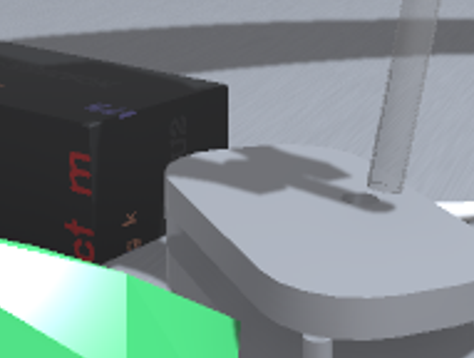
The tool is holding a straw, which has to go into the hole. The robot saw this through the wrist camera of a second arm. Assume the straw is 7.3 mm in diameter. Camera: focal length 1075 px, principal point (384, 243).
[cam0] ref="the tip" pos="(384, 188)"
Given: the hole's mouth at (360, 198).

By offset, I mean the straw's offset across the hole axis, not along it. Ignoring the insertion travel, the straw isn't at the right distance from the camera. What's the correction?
Move it farther from the camera.
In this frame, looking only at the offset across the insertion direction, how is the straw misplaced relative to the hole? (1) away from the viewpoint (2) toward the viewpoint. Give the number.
2
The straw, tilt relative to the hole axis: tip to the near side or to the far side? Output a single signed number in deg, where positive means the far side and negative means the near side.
-5
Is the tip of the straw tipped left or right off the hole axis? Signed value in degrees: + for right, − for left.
-8
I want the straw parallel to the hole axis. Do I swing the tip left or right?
Right
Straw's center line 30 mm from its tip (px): (414, 38)
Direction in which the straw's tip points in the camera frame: [-0.19, 0.94, 0.27]
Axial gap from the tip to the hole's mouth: 4.1 mm
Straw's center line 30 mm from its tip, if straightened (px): (393, 37)
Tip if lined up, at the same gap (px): (361, 179)
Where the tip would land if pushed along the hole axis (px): (383, 207)
